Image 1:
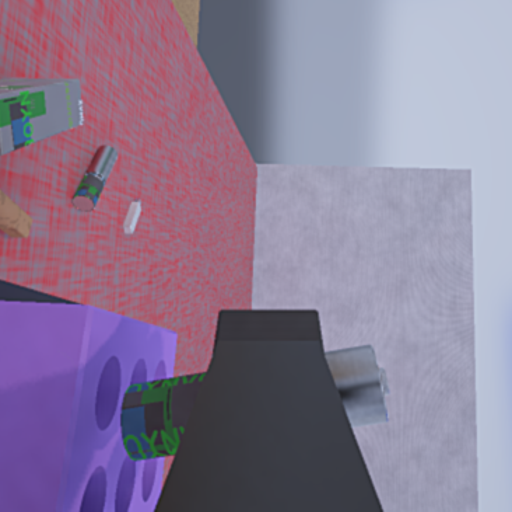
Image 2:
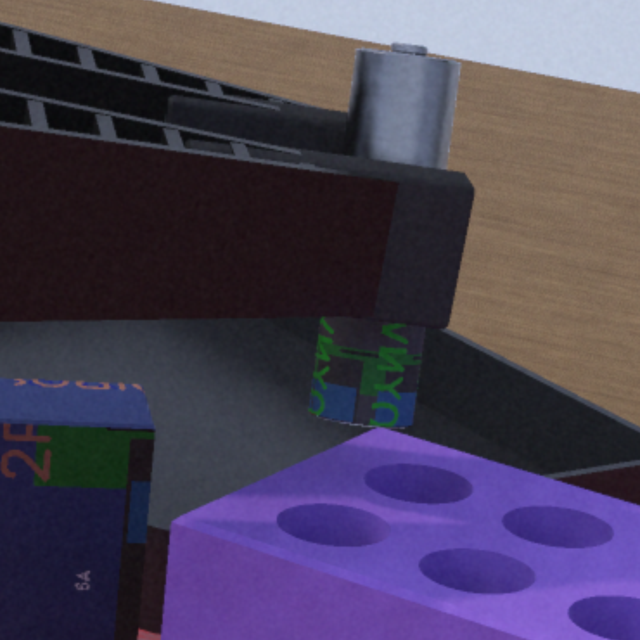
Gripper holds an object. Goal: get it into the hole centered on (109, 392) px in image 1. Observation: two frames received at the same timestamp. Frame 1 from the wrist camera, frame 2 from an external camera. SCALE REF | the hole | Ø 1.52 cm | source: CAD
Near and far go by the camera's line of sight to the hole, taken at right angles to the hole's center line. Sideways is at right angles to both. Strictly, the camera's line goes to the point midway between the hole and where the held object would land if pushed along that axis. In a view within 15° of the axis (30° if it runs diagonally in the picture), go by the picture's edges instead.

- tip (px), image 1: (133, 421)
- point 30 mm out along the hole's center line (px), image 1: (245, 400)
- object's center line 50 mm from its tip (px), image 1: (380, 381)
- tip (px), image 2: (360, 420)
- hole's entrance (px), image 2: (418, 483)
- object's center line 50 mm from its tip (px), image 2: (408, 54)
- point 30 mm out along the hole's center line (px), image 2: (442, 275)
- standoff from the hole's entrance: 8 mm
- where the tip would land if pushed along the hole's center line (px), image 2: (354, 477)
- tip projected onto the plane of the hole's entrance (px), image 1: (92, 419)

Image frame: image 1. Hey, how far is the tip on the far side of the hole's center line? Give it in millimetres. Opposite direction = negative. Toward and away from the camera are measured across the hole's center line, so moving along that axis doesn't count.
-7

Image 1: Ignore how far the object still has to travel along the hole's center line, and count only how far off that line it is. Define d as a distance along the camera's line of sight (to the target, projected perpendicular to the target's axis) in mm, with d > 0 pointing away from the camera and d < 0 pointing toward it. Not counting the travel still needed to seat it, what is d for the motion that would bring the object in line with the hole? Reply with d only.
7

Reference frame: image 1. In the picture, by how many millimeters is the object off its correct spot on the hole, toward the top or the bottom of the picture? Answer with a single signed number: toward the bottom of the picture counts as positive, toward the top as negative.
+5 mm

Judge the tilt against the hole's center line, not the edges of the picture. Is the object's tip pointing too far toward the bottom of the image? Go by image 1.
Yes

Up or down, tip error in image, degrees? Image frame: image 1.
Down 11°

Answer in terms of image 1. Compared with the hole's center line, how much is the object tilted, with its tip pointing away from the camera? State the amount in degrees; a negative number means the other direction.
6
